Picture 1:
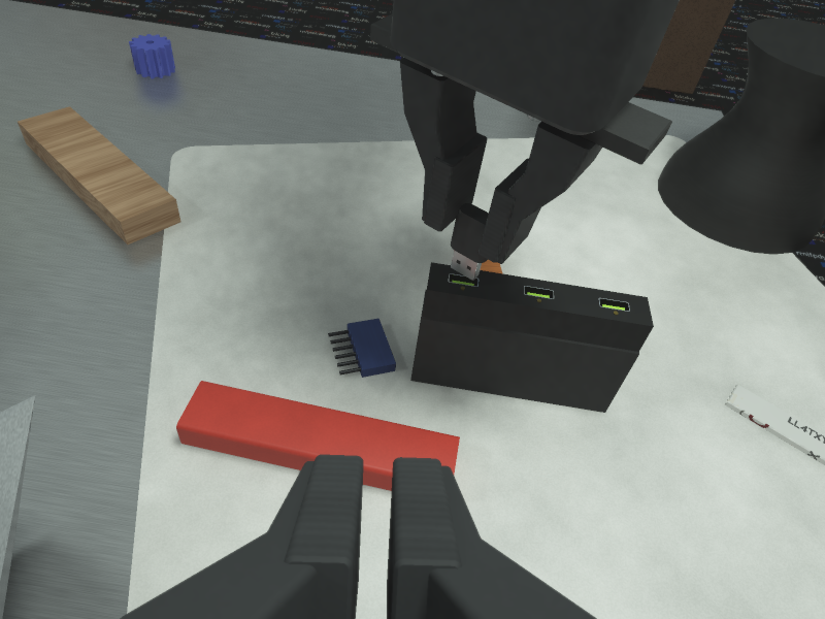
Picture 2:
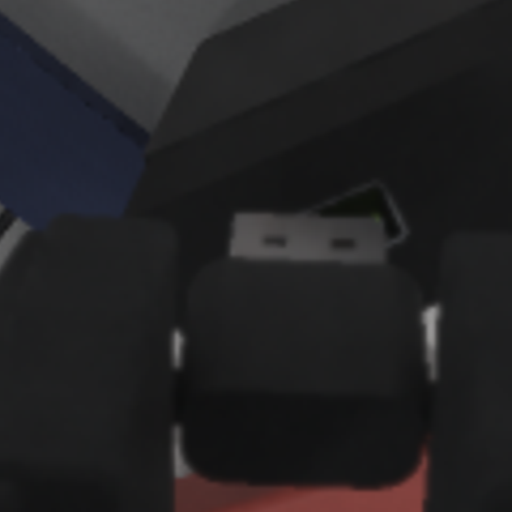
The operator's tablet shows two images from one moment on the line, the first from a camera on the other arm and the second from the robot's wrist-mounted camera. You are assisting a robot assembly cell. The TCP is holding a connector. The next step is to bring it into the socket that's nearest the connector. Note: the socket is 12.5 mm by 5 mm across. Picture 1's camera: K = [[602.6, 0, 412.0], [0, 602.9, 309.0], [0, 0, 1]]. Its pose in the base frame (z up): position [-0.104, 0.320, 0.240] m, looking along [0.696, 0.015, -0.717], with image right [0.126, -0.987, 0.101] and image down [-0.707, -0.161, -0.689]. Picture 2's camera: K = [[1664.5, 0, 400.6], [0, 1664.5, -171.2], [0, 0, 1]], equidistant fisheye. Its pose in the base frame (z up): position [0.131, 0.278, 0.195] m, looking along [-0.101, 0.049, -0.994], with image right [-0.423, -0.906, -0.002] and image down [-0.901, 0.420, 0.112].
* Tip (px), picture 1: (464, 271)
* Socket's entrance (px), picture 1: (463, 280)
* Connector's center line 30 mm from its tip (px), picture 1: (477, 218)
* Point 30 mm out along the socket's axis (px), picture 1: (475, 225)
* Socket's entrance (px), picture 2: (323, 238)
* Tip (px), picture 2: (308, 240)
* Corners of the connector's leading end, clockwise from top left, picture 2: (235, 211), (384, 217), (381, 268), (233, 262)
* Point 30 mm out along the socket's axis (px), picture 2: (302, 395)
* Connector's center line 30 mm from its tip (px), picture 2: (301, 423)
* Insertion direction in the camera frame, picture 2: [0.00, -0.11, 0.99]
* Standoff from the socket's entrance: 3.7 mm
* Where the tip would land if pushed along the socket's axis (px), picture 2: (311, 224)
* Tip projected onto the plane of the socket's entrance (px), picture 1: (462, 277)

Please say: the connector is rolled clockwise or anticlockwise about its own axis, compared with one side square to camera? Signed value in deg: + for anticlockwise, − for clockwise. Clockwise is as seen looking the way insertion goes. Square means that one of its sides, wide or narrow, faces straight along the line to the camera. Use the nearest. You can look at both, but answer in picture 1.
-22

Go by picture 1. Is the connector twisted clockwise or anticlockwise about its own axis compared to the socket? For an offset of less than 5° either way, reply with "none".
Clockwise

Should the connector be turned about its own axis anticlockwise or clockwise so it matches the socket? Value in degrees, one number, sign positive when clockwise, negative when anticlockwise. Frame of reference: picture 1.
-28

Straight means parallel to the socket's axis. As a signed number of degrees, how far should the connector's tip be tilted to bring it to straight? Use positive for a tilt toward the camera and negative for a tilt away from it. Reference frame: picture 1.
+3°

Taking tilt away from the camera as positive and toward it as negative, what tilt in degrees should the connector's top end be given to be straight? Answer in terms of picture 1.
+3°

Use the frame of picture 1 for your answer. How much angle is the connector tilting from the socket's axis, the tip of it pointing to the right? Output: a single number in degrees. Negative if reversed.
-1

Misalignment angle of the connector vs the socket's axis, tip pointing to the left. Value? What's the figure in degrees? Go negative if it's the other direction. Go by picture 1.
1

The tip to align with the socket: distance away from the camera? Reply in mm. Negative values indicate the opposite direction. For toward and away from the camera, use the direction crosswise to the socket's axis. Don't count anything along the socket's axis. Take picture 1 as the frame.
-1.5

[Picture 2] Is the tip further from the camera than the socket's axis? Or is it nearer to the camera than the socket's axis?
Nearer

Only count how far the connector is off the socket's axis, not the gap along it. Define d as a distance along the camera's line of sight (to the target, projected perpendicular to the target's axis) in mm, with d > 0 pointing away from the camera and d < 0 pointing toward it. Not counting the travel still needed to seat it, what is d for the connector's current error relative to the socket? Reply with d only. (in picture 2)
-1.0
